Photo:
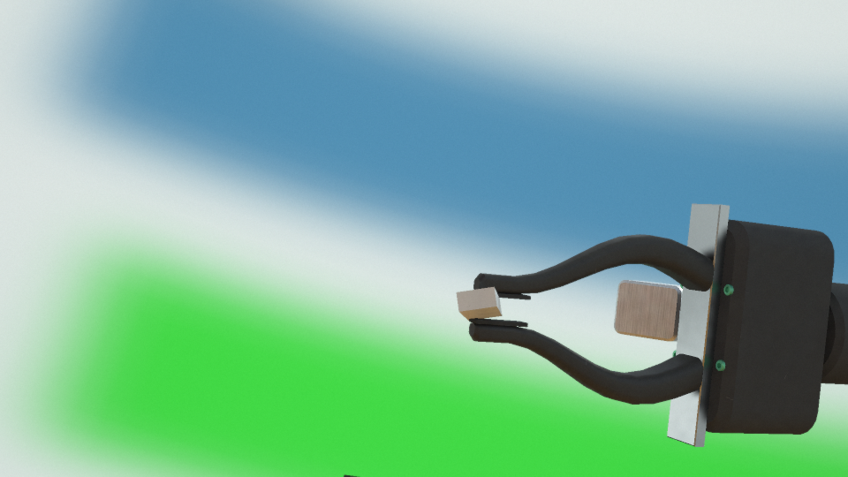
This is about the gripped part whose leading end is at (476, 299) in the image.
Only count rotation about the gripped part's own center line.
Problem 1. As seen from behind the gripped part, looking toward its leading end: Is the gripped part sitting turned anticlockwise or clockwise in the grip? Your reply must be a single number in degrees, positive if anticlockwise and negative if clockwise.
-15
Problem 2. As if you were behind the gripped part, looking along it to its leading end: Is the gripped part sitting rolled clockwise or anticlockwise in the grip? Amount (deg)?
clockwise, 15 degrees
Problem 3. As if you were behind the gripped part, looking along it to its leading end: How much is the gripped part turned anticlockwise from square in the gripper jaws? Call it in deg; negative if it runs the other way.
-15
